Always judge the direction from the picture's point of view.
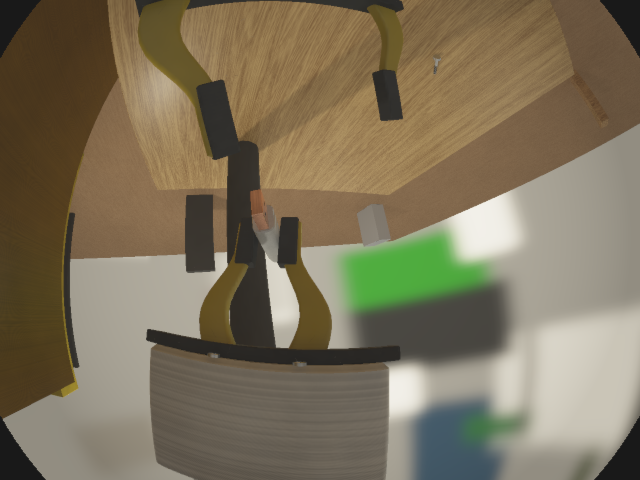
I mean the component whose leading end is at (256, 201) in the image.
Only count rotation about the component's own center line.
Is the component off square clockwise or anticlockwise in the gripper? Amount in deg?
12° anticlockwise
